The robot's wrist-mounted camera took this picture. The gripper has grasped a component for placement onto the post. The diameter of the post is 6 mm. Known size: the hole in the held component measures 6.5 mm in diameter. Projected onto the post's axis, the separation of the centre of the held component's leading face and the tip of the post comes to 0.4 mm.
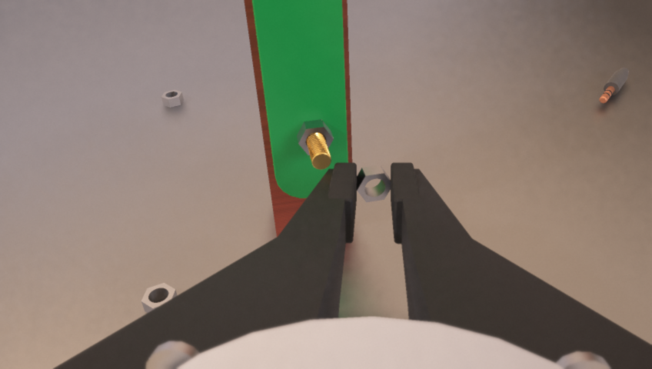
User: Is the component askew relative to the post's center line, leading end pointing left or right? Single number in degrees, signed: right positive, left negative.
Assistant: -2
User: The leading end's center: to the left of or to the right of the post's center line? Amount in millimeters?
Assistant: 12.4 mm right
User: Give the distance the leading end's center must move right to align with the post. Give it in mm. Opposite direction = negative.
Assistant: -12.4
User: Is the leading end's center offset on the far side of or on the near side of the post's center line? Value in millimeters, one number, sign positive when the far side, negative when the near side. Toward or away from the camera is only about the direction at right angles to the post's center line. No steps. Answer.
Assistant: +11.6
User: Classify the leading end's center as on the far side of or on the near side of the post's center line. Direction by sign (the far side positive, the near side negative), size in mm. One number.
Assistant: +11.6
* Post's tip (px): (321, 161)
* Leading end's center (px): (370, 178)
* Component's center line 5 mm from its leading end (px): (375, 187)
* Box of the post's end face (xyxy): [312, 153, 331, 169]
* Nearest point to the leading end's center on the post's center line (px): (321, 162)
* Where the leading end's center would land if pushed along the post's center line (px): (370, 178)
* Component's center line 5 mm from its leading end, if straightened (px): (374, 188)
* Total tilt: 3°
